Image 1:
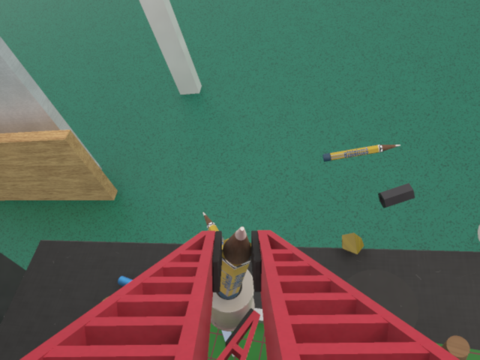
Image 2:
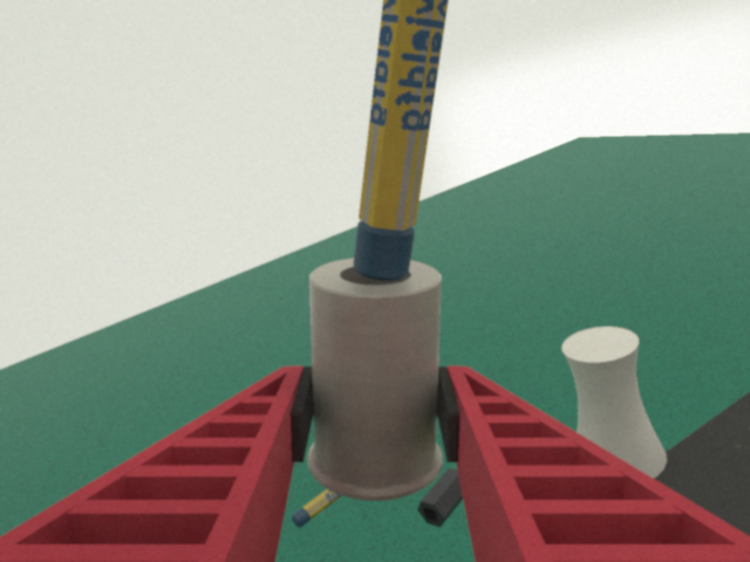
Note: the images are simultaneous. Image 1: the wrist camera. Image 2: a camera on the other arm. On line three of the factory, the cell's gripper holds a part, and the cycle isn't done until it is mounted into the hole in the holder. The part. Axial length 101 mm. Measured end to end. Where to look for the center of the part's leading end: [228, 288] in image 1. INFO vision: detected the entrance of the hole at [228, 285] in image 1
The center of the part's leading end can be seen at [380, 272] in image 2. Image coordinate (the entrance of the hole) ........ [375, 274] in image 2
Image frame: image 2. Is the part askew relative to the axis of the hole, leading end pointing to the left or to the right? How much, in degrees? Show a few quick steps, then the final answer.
Leading end at [380, 272]
30 mm back along its center line: [401, 113]
If it were straight, that would be at [381, 111]
The difference has a component of 19.9 px to the right
At about 5.66 px/mm, that's 19.9 / 5.66 = 3.5 mm
Its back end leans asin(3.5 / 30) = 7° that way, so its leading end points to the left
Final answer: left, 7°
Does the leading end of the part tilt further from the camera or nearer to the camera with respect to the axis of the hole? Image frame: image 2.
further
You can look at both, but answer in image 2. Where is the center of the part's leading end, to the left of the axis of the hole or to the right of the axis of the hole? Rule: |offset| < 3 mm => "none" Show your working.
Leading end at [380, 272], hole at [375, 274]
Gap along the axis ≈ 0.7 mm
Pushed straight in, it lands at [380, 276]
Its miss has a component of 5.1 px to the right
Scale that way ≈ 5.18 px/mm
Offset = 5.1 / 5.18 = 1.0 mm
Final answer: none
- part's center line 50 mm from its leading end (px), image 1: [233, 267]
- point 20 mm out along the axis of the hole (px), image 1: [227, 273]
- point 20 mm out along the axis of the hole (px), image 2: [375, 170]
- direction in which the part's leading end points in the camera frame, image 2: [-0.12, 0.93, 0.35]
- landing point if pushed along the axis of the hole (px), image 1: [228, 288]
